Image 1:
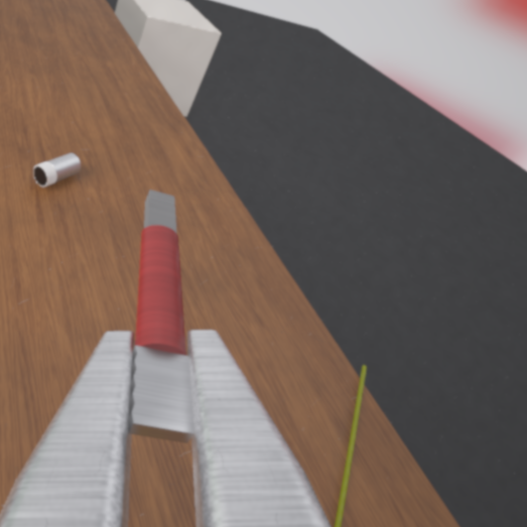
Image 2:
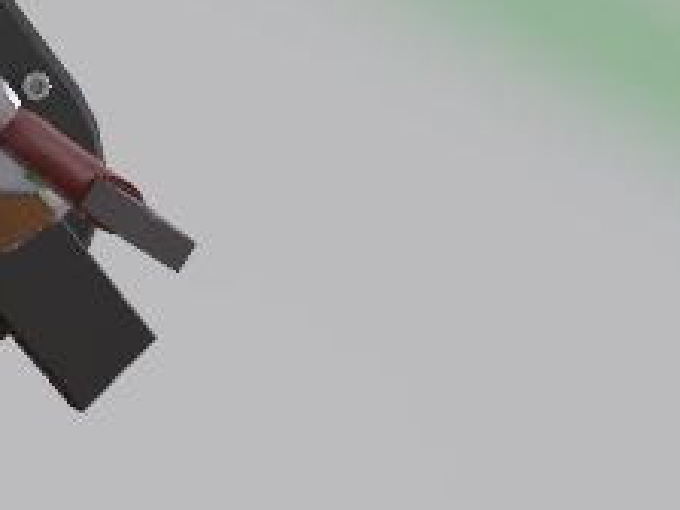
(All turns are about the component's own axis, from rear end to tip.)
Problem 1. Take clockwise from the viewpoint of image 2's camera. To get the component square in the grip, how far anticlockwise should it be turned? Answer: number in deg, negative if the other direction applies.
-18.7
